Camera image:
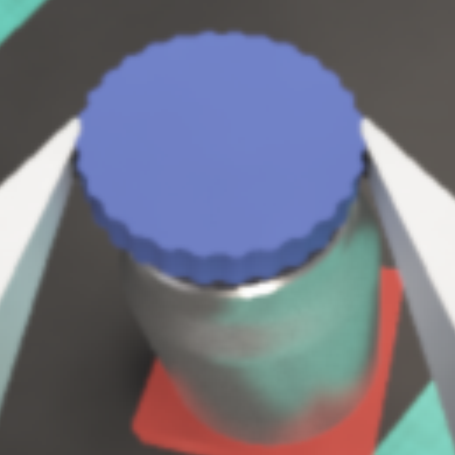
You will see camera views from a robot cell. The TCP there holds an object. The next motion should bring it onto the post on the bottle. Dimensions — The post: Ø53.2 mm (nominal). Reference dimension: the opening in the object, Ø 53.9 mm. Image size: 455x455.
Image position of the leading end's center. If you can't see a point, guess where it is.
[220, 164]
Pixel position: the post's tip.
[234, 189]
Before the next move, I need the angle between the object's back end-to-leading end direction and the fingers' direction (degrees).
62°
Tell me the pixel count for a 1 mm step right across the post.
4.6
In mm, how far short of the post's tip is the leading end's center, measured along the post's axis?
9.8 mm
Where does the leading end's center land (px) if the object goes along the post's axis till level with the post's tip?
[226, 188]
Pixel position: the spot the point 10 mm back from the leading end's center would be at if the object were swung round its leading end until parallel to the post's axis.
[213, 136]
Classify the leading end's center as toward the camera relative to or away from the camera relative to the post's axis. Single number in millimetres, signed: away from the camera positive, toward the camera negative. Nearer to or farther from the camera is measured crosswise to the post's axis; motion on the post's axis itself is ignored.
+0.7
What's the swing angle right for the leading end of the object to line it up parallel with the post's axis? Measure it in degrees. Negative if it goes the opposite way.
+8
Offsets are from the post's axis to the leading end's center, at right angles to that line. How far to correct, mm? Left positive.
-1.5 mm
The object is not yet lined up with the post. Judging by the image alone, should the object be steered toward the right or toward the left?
Toward the right
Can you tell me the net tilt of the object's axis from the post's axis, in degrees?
8°
